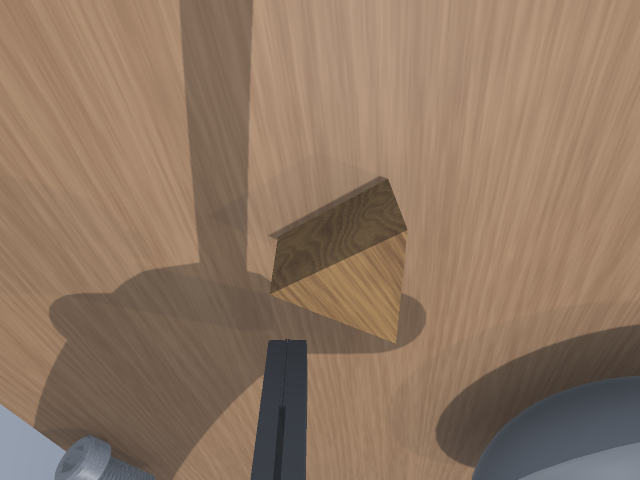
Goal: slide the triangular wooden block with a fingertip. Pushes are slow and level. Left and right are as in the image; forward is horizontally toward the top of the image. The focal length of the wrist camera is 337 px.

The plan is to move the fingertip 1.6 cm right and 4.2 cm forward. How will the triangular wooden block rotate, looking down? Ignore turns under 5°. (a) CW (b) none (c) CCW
a

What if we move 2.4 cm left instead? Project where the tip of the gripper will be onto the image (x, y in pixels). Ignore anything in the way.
(222, 357)

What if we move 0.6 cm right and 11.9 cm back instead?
(311, 478)
